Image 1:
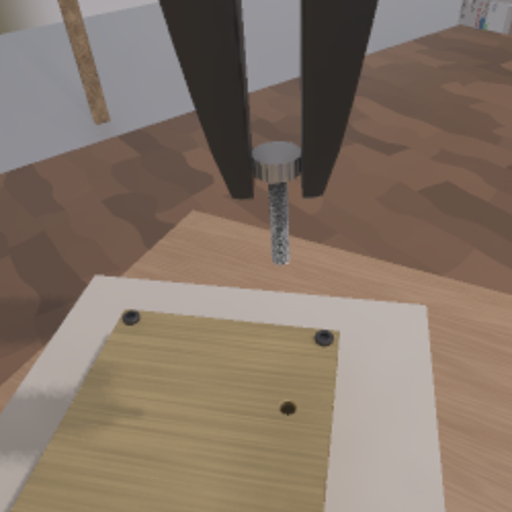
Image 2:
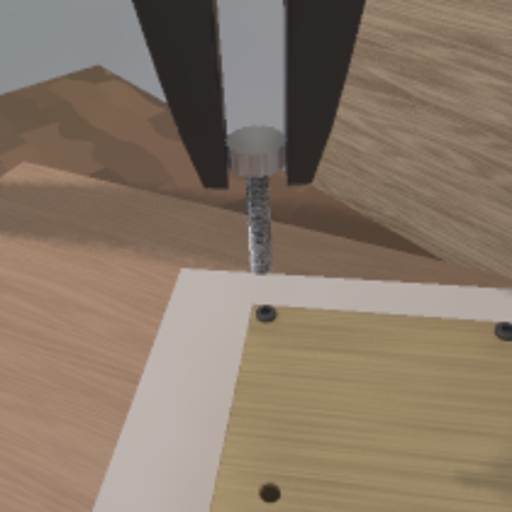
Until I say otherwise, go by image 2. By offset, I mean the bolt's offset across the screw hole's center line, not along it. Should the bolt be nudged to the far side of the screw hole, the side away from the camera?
No

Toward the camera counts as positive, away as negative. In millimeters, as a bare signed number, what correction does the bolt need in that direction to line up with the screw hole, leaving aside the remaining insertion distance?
6.9
